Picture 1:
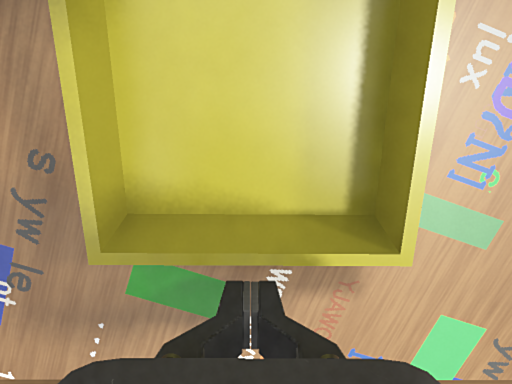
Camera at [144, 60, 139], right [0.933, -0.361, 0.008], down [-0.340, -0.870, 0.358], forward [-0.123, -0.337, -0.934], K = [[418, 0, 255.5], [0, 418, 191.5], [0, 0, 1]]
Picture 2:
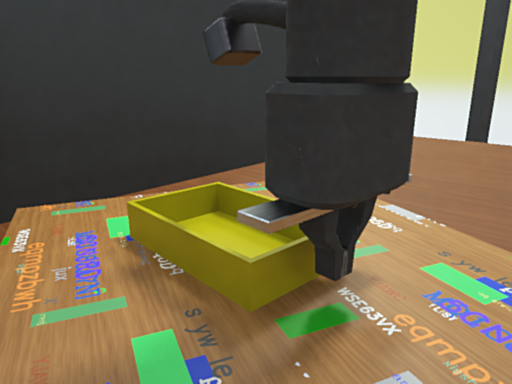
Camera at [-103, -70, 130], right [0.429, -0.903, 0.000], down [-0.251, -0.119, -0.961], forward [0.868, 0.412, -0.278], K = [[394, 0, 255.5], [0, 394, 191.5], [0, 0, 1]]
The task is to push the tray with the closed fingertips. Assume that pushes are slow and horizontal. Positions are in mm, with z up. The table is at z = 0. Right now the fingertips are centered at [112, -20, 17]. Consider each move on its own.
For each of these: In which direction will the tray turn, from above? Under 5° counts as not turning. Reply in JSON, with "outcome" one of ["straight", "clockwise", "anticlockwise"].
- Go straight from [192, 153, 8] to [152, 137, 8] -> {"outcome": "anticlockwise"}
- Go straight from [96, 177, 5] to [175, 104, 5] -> {"outcome": "clockwise"}
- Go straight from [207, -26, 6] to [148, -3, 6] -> {"outcome": "clockwise"}
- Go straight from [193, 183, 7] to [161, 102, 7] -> {"outcome": "straight"}
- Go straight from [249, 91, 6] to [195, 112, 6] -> {"outcome": "anticlockwise"}
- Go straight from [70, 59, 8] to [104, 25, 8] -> {"outcome": "anticlockwise"}
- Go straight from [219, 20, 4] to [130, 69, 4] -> {"outcome": "clockwise"}
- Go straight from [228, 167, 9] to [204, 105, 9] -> {"outcome": "clockwise"}
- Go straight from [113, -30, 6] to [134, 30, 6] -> {"outcome": "straight"}
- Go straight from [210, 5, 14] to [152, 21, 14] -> {"outcome": "clockwise"}
